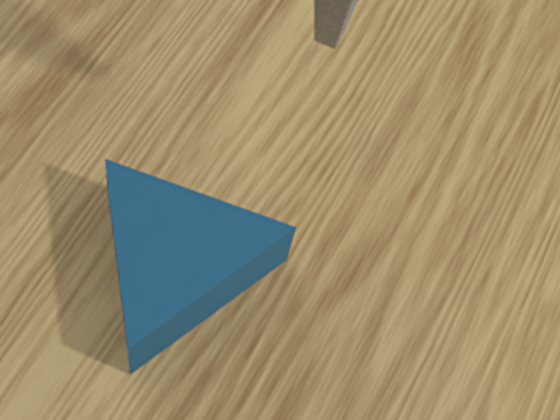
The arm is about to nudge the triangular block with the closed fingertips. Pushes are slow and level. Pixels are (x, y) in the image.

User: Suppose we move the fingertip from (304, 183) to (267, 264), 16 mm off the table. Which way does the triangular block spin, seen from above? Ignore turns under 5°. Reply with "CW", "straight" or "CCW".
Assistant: CW

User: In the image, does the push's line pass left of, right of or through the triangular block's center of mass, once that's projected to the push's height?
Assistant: Right of it

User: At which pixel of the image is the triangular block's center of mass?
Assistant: (175, 257)
